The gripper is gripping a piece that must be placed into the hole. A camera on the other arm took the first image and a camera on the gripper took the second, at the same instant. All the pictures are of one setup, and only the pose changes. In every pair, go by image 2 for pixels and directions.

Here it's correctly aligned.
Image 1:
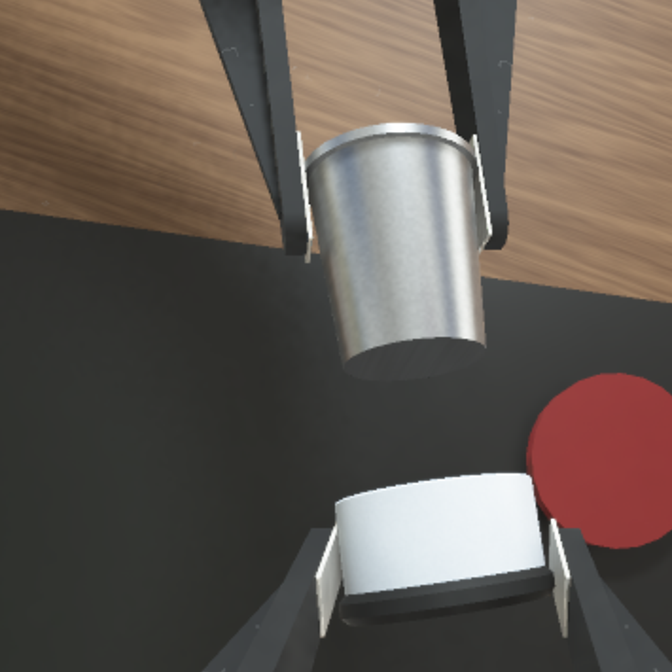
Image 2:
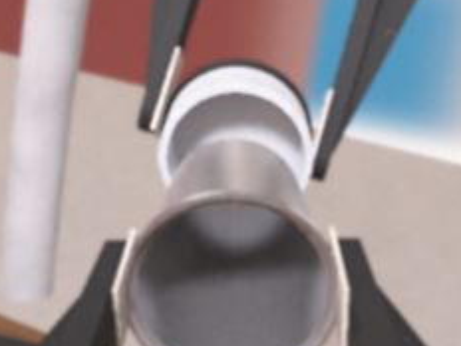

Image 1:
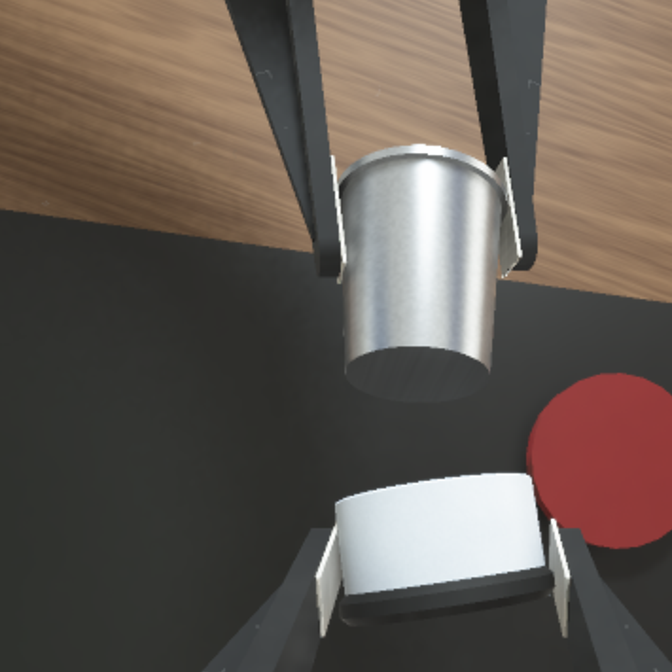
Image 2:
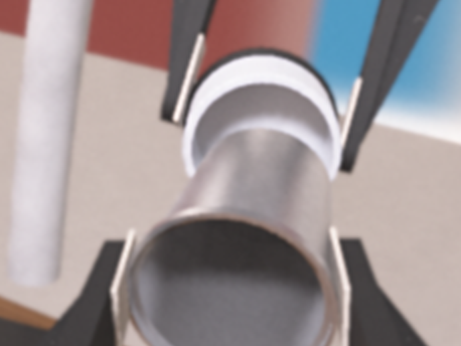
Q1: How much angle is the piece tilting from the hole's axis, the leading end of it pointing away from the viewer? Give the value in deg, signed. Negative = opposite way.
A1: -5.7
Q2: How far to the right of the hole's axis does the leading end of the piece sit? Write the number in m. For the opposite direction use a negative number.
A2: 0.0000
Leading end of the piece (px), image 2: [264, 188]
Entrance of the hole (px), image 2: [262, 151]

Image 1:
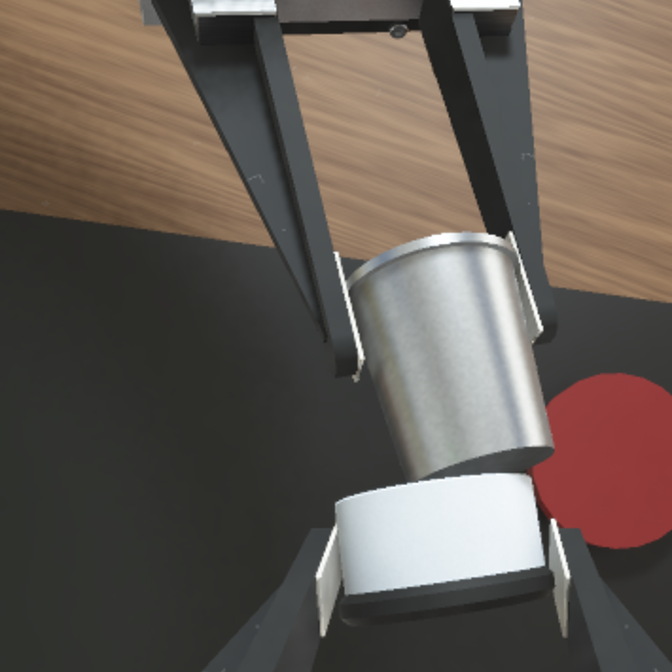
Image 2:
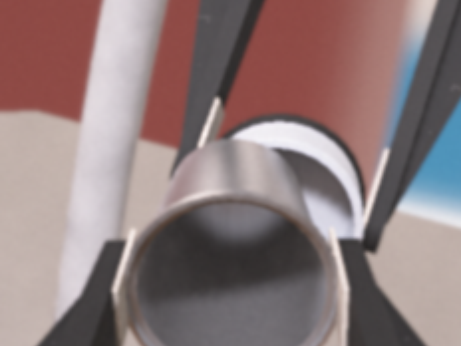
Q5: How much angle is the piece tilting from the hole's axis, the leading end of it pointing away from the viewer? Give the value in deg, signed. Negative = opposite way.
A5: -4.0
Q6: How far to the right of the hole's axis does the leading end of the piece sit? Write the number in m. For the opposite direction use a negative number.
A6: -0.0105
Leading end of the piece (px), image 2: [234, 201]
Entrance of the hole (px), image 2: [275, 223]

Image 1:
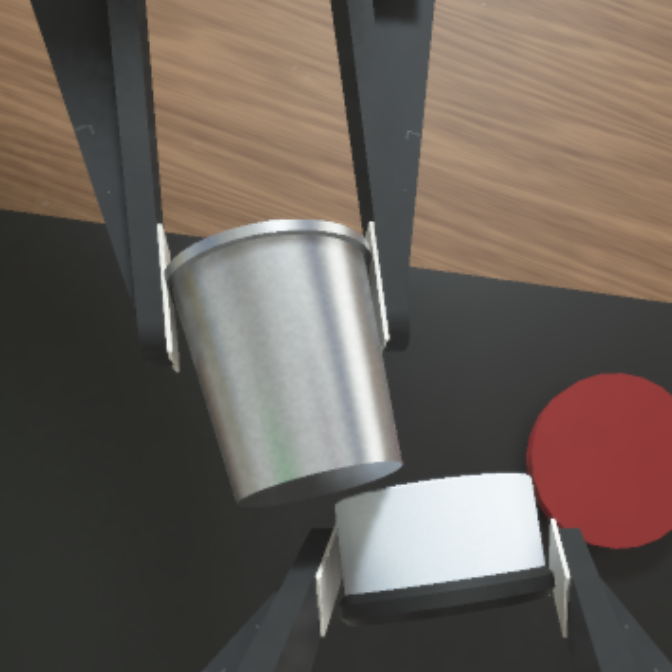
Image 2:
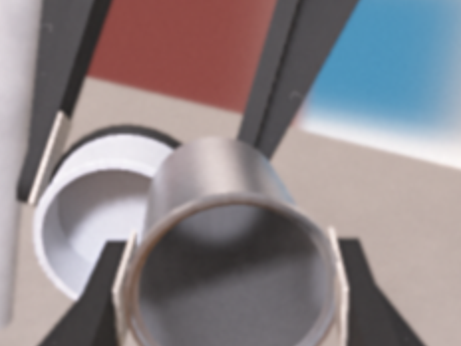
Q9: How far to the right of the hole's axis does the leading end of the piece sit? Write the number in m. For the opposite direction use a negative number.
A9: 0.0198
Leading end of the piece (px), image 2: [214, 199]
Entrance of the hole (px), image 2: [118, 240]
